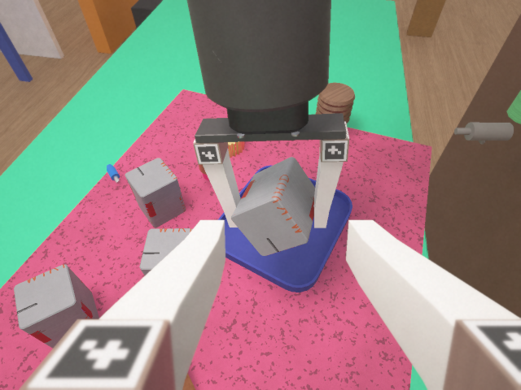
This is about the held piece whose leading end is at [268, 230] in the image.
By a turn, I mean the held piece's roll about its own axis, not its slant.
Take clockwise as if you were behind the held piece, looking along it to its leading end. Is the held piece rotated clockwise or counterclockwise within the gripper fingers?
Clockwise
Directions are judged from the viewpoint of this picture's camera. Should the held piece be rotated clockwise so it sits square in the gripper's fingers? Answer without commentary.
Yes
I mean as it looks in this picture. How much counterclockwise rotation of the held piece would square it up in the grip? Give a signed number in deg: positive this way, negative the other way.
-31
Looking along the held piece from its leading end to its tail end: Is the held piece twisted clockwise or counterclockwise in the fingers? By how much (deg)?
31 degrees counterclockwise
